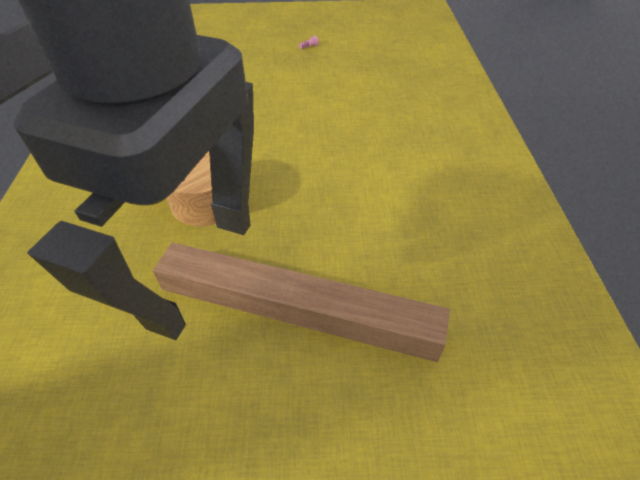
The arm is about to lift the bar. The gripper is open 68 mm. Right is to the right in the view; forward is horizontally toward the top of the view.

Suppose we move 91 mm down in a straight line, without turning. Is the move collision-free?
No
